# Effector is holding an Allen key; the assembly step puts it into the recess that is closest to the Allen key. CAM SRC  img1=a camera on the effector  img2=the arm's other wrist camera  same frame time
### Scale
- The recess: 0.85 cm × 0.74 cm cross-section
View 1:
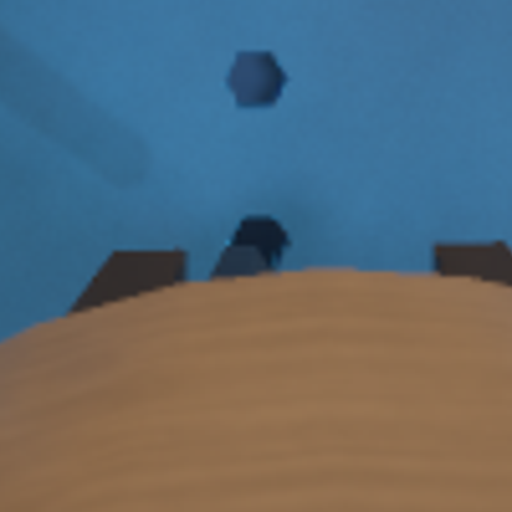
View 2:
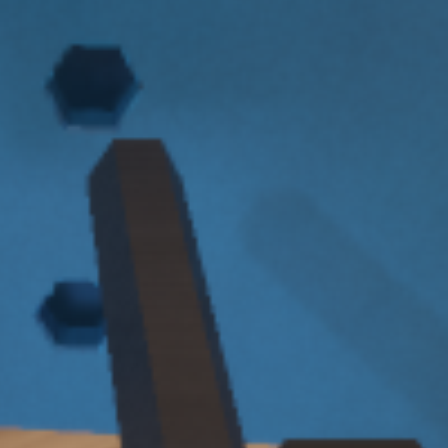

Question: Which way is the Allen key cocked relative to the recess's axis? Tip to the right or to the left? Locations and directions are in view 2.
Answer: Left
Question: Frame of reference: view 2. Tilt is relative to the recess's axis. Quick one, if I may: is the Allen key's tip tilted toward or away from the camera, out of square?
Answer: Toward
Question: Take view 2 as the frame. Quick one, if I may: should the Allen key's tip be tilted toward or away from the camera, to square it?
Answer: Away
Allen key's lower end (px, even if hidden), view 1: (241, 270)
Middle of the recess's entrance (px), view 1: (259, 242)
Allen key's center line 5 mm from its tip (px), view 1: (239, 275)
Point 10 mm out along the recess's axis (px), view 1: (265, 257)
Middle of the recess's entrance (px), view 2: (92, 89)
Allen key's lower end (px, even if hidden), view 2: (133, 175)
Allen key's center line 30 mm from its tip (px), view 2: (175, 405)
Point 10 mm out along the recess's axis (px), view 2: (88, 129)
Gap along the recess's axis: 18.6 mm
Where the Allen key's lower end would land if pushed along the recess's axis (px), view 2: (135, 94)
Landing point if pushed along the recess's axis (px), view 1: (231, 241)
